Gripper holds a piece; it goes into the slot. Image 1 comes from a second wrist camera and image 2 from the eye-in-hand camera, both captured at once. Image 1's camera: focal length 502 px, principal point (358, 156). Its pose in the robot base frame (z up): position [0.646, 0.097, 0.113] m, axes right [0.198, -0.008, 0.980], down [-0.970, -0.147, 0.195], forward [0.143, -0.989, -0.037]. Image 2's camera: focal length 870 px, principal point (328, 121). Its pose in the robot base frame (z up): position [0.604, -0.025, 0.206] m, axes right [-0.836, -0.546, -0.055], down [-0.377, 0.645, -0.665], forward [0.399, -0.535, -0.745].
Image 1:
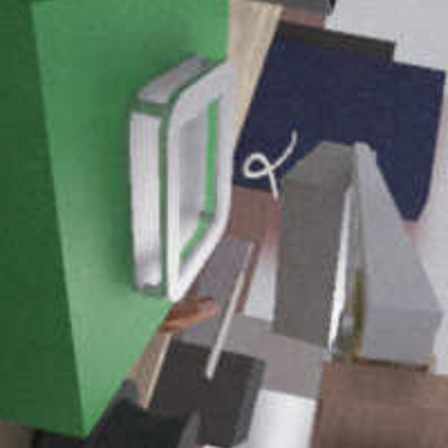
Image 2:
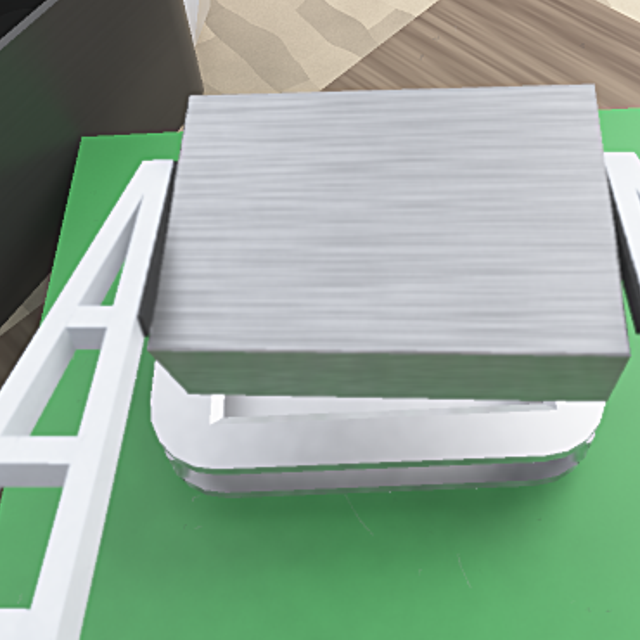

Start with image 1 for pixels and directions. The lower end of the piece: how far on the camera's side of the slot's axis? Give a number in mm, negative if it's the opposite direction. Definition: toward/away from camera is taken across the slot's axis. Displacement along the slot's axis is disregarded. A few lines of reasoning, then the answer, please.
Image 1: leading end at (298, 232), slot at (203, 182)
Image 2: leading end at (392, 270), slot at (376, 310)
Let g be the gap along the axis, d the offset away from image 1's camera, and s the offset downward in image 1
s ≈ 11.5 mm
In image 1 it looks 36.3 mm out along the axis: 0.95 g + 0.31 d - 0.01 s = 36.3
In image 2 it looks 6.0 mm out along the axis: 0.49 g + 0.74 d - 0.47 s = 6.0
Solving: g = 42.5 mm, d = -12.7 mm
Answer: +12.7
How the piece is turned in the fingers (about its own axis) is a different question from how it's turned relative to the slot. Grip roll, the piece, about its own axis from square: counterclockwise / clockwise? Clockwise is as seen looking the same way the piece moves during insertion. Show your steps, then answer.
Across its leading end, its midline runs from (293, 300) to (304, 157)
Square in the fingers, that would run from (294, 298) to (303, 158)
So it's rolled about 2° clockwise
Answer: clockwise
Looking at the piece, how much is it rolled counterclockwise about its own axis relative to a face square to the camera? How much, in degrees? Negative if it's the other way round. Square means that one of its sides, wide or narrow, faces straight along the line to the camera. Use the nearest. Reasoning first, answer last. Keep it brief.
Across its leading end, its midline runs from (293, 300) to (304, 157)
Square to the camera, that would run from (277, 315) to (318, 154)
So it's rolled about 31° counterclockwise
Answer: +31
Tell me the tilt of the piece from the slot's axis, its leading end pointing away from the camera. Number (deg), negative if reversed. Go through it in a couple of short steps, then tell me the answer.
If it were straight, the piece would be seen about 83° from end-on
It's seen about 73° from end-on
Its rear end leans 83 - 73 = 10° towards the camera, so its leading end points away from the camera
Answer: +10
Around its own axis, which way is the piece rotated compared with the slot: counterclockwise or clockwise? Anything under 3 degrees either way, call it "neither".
clockwise
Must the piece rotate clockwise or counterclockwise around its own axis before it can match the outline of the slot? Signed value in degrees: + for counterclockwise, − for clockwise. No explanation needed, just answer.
+5
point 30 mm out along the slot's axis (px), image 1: (277, 197)
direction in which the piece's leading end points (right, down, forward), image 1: [-0.96, -0.19, 0.21]
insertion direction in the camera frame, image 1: [-0.98, -0.19, 0.04]
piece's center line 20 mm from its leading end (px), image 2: (383, 212)
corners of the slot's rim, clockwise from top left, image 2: (232, 235), (510, 221), (544, 400), (221, 414)
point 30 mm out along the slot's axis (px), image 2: (373, 226)
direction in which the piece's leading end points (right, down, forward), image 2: [0.13, 0.54, 0.83]
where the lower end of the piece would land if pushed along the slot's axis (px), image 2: (392, 390)
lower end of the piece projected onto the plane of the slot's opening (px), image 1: (184, 209)
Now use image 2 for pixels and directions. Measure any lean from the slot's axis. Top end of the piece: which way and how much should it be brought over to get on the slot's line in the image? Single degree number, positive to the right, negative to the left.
4°
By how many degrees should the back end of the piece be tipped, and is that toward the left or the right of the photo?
4°, toward the right.
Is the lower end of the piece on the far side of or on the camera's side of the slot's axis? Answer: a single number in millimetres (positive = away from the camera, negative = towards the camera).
-17.0
